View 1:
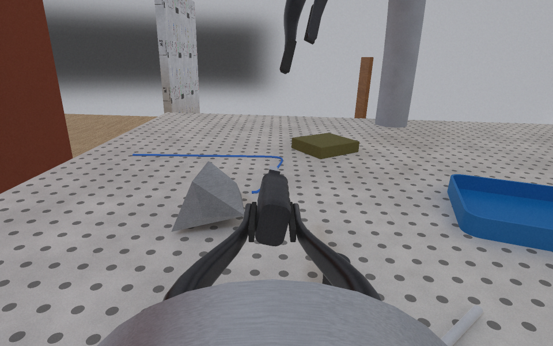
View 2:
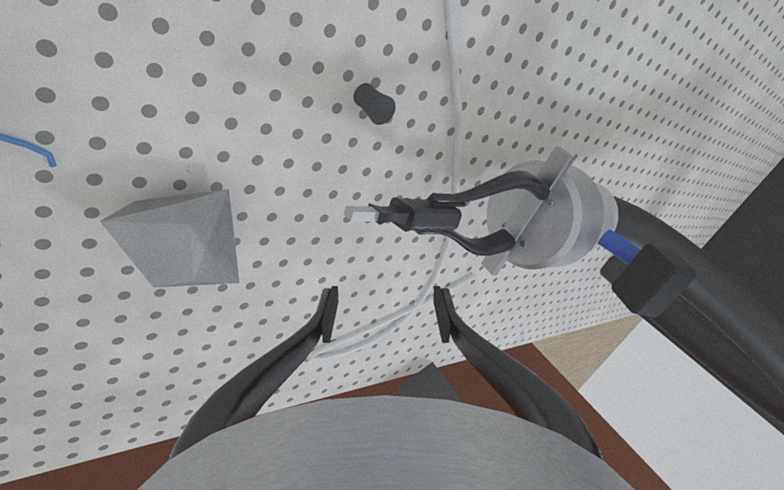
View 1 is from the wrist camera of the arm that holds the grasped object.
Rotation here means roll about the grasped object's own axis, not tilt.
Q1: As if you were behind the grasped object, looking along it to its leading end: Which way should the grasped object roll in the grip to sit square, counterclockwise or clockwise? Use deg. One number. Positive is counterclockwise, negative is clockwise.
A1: 12
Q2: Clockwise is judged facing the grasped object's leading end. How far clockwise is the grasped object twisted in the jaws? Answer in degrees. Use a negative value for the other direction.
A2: -12
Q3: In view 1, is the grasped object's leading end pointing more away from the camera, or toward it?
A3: away
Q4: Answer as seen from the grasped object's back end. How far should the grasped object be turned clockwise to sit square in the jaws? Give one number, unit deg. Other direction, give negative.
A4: -12
